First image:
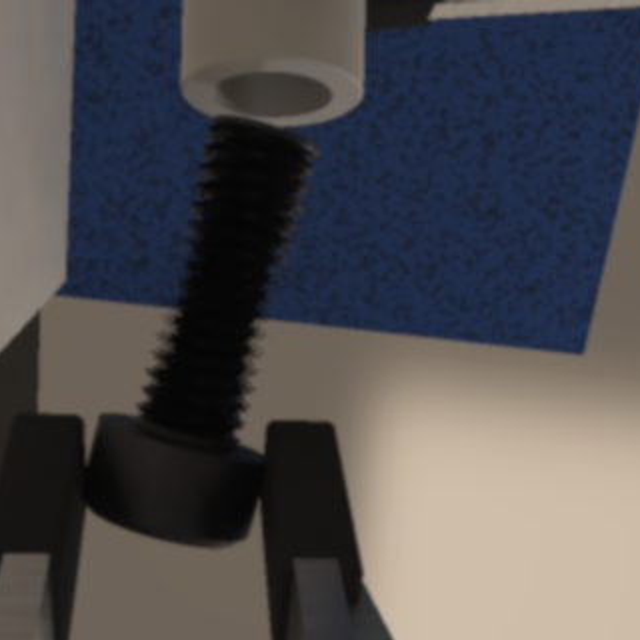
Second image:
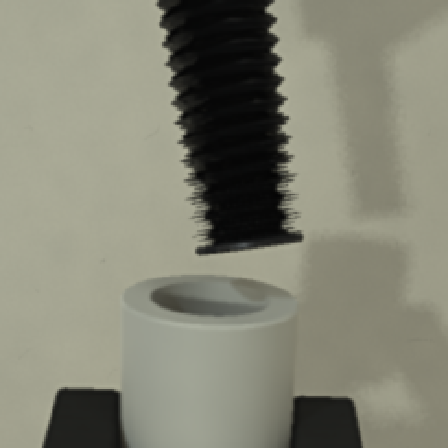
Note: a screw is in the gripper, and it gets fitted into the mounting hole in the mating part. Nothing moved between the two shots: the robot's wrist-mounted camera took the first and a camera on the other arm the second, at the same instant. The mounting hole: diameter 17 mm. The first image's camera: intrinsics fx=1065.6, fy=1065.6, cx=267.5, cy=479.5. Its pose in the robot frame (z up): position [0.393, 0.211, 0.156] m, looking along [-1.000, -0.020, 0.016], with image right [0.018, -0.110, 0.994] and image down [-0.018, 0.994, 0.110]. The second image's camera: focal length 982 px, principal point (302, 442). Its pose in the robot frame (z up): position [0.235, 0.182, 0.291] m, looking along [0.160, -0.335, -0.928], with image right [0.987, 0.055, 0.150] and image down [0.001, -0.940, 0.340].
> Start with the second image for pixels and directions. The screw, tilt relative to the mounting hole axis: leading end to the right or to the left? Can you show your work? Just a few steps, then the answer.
Leading end at (250, 248)
30 mm back along its center line: (218, 22)
If it were straight, that would be at (261, 16)
The difference has a component of 42.8 px to the left
At about 7.67 px/mm, that's 42.8 / 7.67 = 5.6 mm
Its tail end leans asin(5.6 / 30) = 11° that way, so its leading end points to the right
Answer: Right

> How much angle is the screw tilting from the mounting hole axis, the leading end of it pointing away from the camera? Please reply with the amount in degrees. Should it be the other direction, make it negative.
-13

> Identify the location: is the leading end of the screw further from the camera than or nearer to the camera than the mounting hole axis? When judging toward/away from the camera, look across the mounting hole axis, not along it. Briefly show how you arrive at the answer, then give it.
The second image: leading end at (250, 248), mounting hole at (210, 298)
The first image: leading end at (265, 132), mounting hole at (272, 95)
Let g be the gap along the axis, d the offset away from the second image's camera, and s the offset to the right in the second image
s ≈ 5.3 mm
In the second image it looks 7.1 mm out along the axis: 0.96 g + 0.29 d - 0.01 s = 7.1
In the first image it looks -0.7 mm across the axis (right is positive): -0.99 d + 0.1 s = -0.7
Solving: g = 7.1 mm, d = 1.2 mm
Answer: Further
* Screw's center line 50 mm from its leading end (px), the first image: (172, 485)
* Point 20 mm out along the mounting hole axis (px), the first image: (269, 237)
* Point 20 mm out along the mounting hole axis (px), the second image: (215, 152)
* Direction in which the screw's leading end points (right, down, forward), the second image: [0.13, 0.97, 0.21]
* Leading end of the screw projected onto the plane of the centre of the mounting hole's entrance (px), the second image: (248, 297)
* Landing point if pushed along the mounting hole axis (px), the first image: (267, 80)

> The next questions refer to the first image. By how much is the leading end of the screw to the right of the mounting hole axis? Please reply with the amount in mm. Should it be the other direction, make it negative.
-0.7
